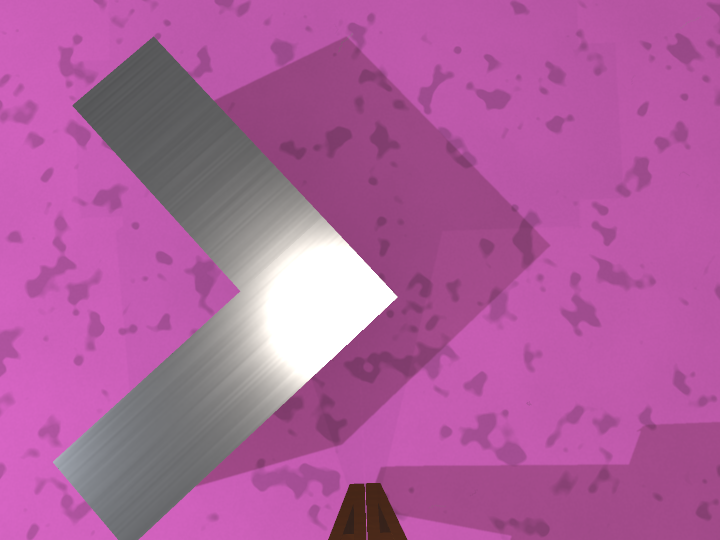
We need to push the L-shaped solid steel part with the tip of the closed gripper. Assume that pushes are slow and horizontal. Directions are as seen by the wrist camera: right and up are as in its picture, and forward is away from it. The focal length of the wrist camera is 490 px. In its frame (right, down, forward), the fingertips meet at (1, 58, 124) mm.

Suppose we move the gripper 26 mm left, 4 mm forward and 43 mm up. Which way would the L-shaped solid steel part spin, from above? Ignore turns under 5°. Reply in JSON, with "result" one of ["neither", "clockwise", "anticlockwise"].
{"result": "neither"}
